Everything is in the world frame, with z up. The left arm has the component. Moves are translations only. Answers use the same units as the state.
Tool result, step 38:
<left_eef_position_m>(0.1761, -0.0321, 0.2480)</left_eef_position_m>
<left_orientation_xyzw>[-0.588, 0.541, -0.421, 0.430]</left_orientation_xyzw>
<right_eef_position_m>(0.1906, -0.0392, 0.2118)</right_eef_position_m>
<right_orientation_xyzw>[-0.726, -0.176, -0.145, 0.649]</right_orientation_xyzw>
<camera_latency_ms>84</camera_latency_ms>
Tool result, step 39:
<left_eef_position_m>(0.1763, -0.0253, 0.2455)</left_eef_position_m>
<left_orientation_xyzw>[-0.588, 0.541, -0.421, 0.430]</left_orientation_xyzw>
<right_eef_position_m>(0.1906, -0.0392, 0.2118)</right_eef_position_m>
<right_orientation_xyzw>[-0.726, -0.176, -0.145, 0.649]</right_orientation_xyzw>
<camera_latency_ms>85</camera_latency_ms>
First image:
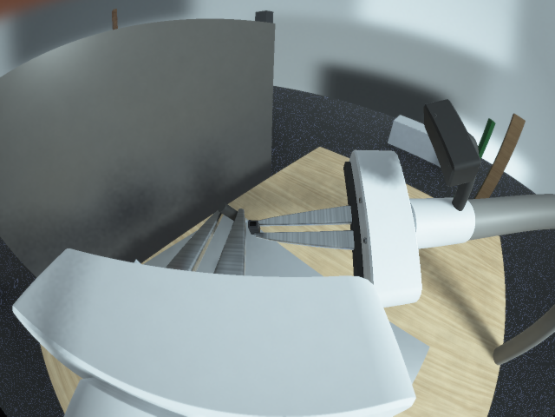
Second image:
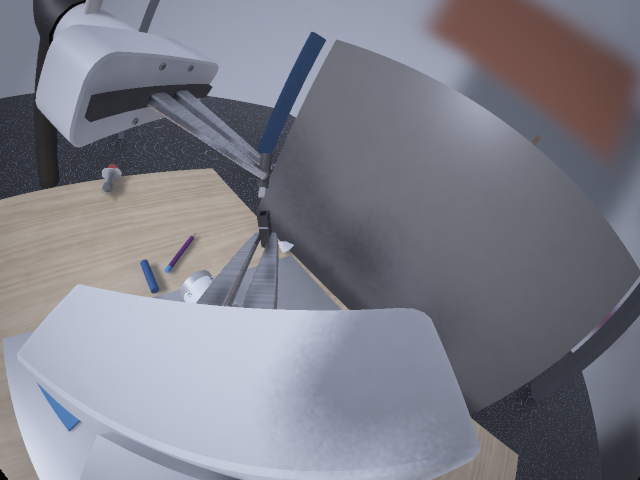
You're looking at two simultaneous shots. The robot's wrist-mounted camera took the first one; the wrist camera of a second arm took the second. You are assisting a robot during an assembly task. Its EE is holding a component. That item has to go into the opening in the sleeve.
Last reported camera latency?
85 ms

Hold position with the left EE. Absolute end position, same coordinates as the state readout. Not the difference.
(0.1763, -0.0253, 0.2455)
